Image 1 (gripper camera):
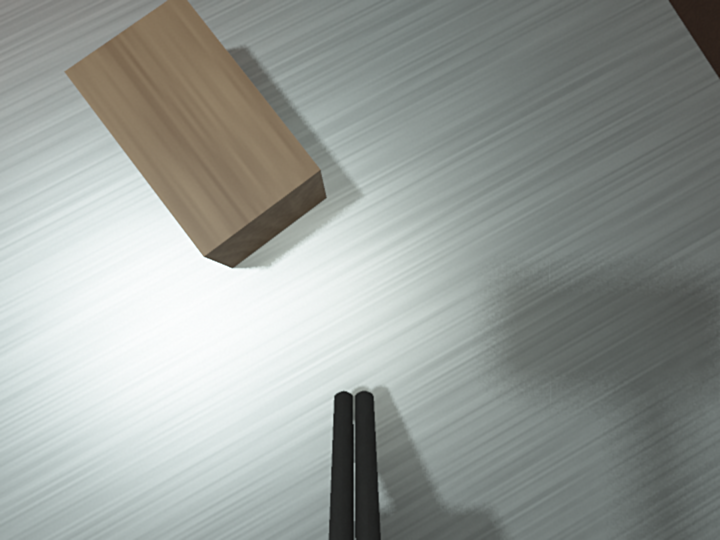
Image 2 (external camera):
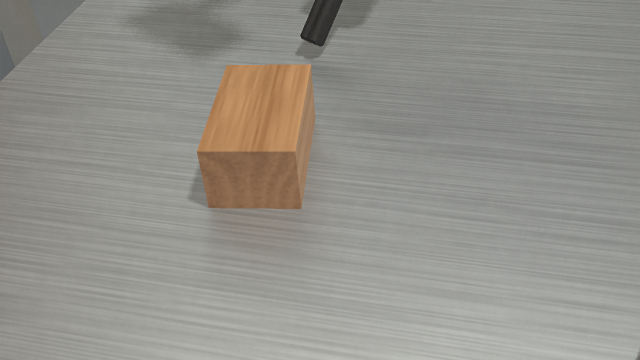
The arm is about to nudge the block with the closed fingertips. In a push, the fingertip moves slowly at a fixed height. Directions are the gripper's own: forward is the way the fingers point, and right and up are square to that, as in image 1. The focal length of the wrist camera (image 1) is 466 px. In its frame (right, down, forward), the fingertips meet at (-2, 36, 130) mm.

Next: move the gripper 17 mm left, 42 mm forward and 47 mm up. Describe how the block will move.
It slides, and turns counterclockwise by about 10° (seen from above).

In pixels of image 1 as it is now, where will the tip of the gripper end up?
(294, 178)

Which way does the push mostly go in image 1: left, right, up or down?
up

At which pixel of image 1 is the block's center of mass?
(208, 141)
